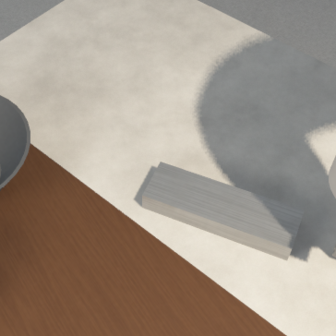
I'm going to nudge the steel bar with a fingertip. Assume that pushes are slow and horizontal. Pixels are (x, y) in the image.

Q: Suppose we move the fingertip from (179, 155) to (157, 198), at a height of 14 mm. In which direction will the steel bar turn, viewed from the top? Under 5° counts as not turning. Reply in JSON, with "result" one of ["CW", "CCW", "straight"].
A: {"result": "CCW"}
